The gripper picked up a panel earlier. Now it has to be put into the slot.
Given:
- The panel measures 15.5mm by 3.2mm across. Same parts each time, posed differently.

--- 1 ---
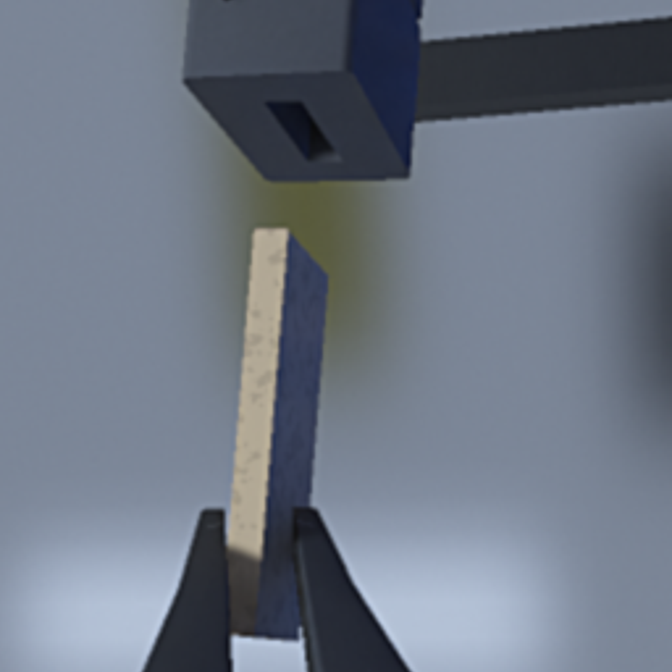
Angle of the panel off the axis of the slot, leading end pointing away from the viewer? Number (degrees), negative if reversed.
0
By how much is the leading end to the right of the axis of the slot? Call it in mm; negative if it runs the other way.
-0.1
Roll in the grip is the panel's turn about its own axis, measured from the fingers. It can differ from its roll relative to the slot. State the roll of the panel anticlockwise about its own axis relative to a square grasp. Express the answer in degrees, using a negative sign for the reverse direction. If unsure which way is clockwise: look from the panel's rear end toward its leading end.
19
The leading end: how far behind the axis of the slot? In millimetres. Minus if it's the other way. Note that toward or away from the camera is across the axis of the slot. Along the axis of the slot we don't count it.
-0.2
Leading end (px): [293, 252]
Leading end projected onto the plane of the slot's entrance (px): [303, 132]

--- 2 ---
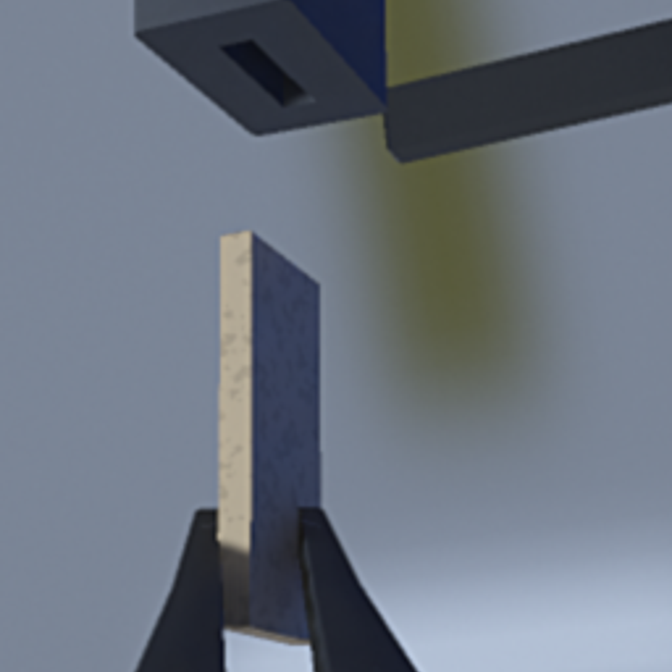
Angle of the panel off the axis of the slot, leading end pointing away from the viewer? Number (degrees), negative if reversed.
4
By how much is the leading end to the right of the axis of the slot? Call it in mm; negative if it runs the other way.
0.2
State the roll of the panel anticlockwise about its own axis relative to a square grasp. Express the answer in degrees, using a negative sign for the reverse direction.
29
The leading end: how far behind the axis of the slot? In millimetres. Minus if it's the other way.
0.1
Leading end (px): [272, 259]
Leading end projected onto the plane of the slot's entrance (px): [270, 75]

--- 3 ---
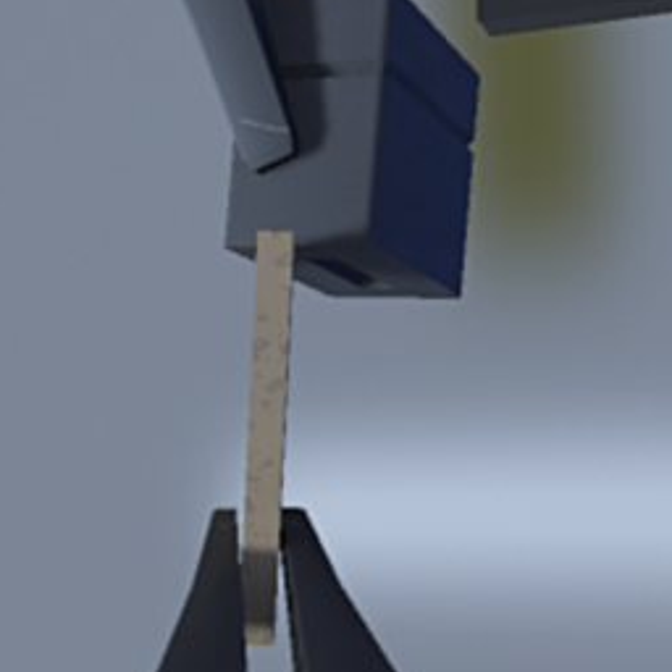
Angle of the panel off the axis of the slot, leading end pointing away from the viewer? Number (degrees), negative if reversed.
1
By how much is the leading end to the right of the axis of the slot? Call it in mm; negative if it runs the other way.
-7.5
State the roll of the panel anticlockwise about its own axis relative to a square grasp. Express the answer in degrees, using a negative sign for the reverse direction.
4
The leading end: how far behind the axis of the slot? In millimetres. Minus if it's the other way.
-12.9
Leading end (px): [276, 247]
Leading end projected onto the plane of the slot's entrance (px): [277, 244]

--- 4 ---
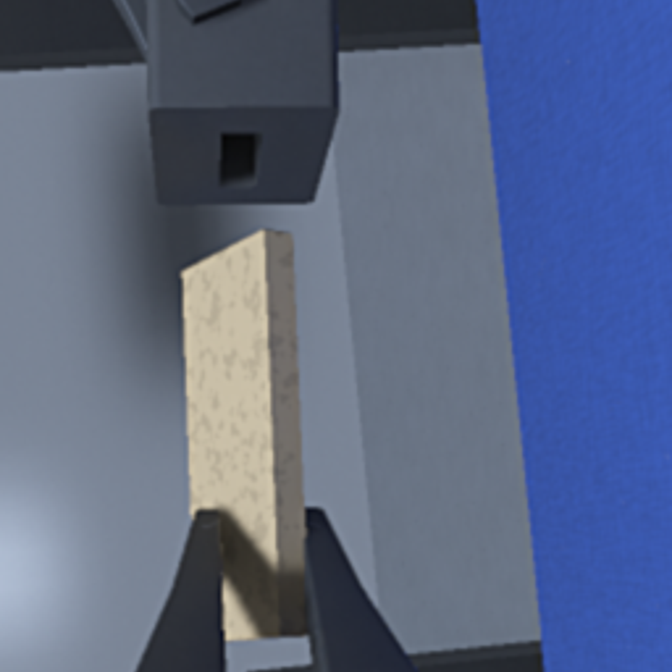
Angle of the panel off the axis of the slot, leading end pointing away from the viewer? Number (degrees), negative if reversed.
2
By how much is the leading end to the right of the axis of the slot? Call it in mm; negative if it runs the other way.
-0.5
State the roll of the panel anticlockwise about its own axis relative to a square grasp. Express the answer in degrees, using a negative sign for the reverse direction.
-29
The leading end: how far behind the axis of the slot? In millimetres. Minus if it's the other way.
6.7
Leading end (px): [235, 252]
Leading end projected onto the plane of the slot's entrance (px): [234, 183]

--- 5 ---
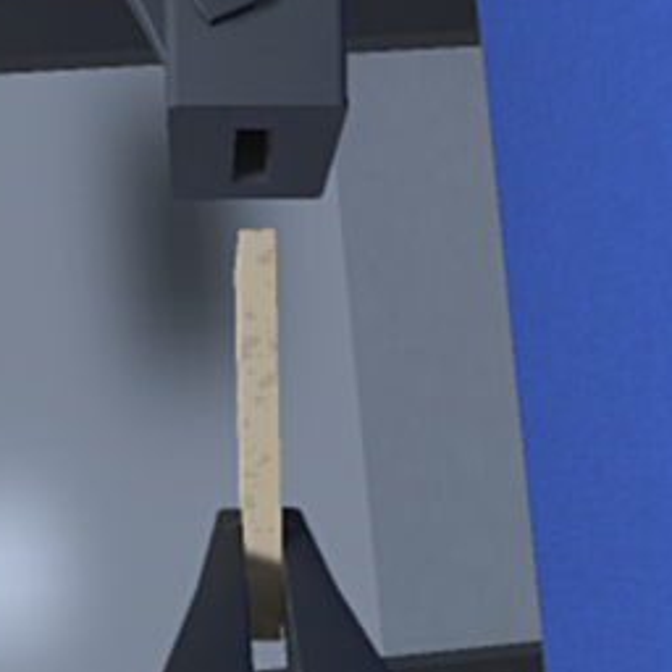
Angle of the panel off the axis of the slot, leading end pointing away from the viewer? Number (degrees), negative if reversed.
0
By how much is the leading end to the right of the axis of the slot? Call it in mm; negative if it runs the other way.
0.0
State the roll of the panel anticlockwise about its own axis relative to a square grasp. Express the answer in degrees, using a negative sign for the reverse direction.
0
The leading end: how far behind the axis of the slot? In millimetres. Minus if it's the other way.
0.0
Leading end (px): [253, 250]
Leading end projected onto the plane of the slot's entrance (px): [252, 157]

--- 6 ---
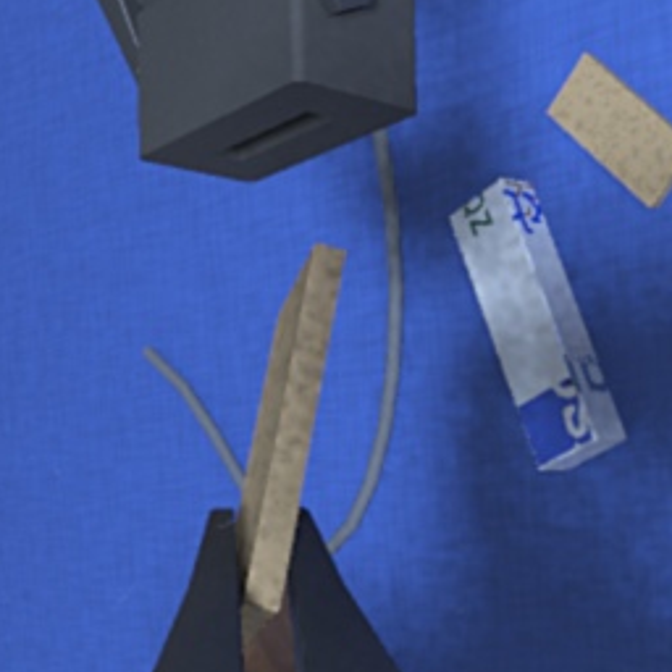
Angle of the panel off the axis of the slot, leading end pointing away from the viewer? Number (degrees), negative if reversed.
18
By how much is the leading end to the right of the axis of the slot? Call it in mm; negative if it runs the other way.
3.6
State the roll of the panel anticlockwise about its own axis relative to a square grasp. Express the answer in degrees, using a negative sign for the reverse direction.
-11
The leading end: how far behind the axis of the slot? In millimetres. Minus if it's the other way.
-2.5
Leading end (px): [310, 283]
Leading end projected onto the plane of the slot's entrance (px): [307, 128]

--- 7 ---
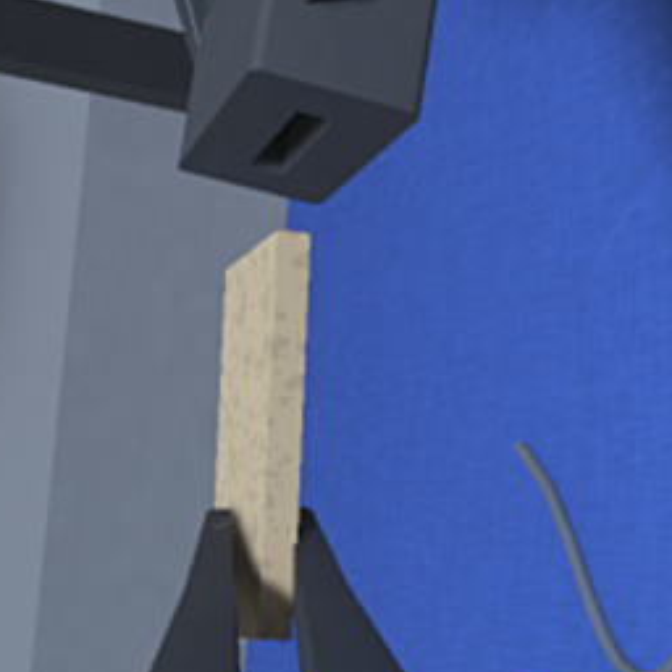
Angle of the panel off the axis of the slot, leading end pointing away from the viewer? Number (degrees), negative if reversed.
-2
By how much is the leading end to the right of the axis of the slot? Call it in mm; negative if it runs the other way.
-0.5
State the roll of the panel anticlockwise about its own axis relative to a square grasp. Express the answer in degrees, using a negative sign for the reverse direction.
-16
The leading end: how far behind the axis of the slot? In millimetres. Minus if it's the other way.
2.3
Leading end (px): [266, 251]
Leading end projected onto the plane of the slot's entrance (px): [282, 152]

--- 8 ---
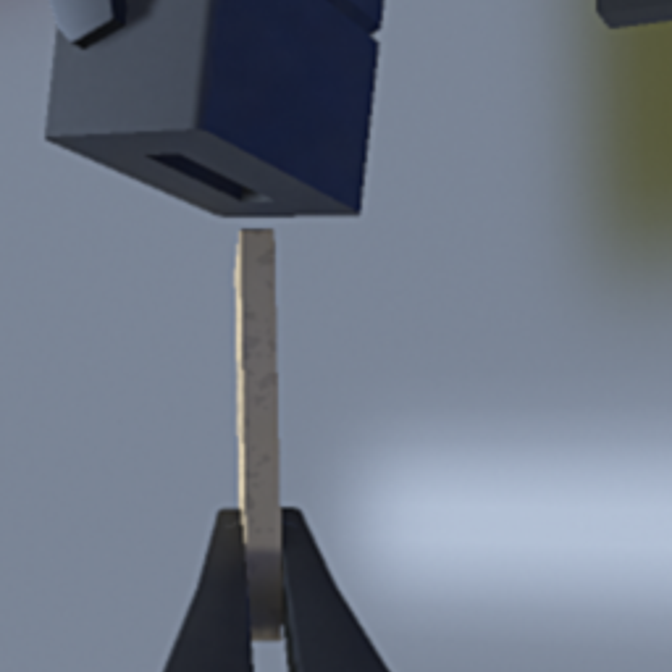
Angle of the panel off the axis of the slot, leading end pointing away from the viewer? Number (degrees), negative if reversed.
4
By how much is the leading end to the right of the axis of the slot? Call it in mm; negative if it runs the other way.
4.5
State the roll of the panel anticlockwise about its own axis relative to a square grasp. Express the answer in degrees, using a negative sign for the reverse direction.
0
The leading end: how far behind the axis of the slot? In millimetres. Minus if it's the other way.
12.2
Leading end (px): [253, 250]
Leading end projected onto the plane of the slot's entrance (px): [257, 213]
